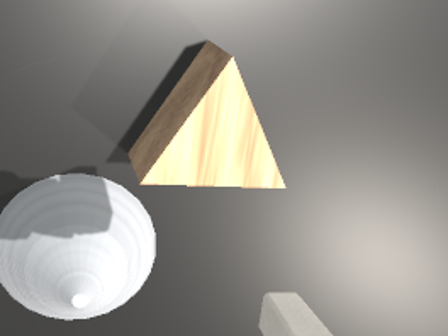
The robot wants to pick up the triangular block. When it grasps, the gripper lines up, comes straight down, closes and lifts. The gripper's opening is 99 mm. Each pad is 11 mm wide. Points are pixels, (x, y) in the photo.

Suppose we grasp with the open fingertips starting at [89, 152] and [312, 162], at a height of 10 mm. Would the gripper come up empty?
No.
